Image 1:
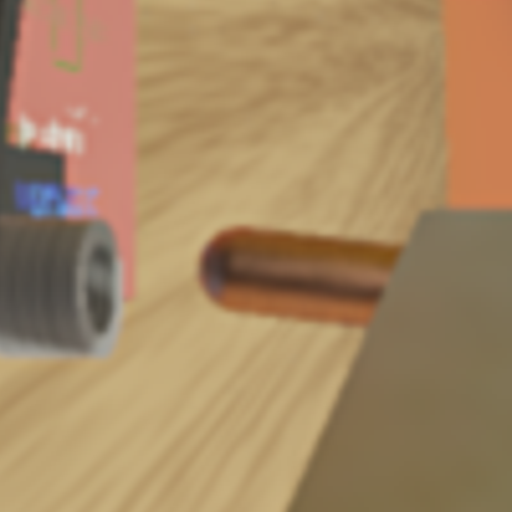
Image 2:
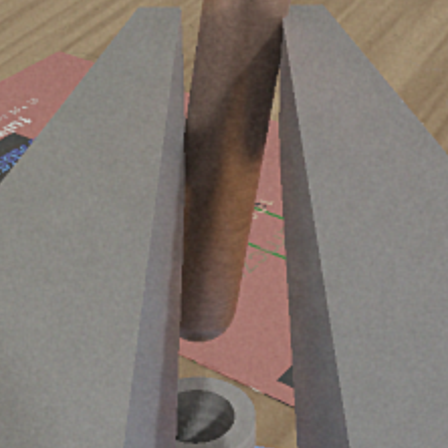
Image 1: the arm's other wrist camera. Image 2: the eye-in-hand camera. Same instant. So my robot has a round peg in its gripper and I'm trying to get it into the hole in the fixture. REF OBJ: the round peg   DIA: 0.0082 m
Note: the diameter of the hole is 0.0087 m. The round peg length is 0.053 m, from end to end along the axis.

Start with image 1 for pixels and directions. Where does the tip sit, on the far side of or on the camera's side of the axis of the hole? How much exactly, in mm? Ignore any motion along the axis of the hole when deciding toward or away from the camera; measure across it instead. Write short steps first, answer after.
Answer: Image 1: tip at [198, 264], hole at [101, 288]
Image 2: tip at [194, 333], hole at [195, 415]
Let g be the gap along the axis, d the offset away from image 1's camera, and s the offset downward in image 1
s ≈ -2.2 mm
In image 1 it looks 9.1 mm out along the axis: 0.94 g + 0.33 d = 9.1
In image 2 it looks 0.1 mm across the axis (right is positive): 0.65 d + 0.76 s = 0.1
Solving: g = 8.7 mm, d = 2.7 mm
So: far side, 2.7 mm
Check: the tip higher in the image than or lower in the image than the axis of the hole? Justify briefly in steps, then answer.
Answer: Tip at [198, 264], hole at [101, 288]
Gap along the axis ≈ 8.8 mm
Pushed straight in, it lands at [110, 264]
Its miss has a component of 23.6 px up in the image
Scale that way ≈ 10.68 px/mm
Offset = 23.6 / 10.68 = 2.2 mm
So: higher
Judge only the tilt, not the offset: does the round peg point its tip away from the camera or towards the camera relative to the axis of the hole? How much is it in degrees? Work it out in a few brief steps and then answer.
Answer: If it were straight, the round peg would be seen about 75° from end-on
It's seen about 80° from end-on
Its back end leans 80 - 75 = 5° away from the camera, so its tip points towards the camera
So: towards, 5 deg
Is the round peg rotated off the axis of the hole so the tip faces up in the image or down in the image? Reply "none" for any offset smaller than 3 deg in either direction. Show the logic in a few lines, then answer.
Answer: Tip at [198, 264]
10 mm back along its center line: [303, 277]
If it were straight, that would be at [303, 263]
The difference has a component of 13.4 px down in the image
At about 10.81 px/mm, that's 13.4 / 10.81 = 1.2 mm
Its back end leans asin(1.2 / 10) = 7° that way, so its tip points up in the image
So: up
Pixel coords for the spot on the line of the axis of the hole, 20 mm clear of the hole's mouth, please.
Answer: [311, 288]
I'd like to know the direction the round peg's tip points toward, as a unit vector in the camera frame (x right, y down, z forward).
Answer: [-0.99, -0.11, -0.06]
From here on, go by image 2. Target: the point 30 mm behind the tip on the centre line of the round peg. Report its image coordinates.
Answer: [231, 94]
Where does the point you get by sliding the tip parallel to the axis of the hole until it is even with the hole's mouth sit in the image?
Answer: [196, 394]
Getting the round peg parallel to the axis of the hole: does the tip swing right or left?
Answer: right
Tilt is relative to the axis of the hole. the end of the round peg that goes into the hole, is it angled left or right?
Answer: left
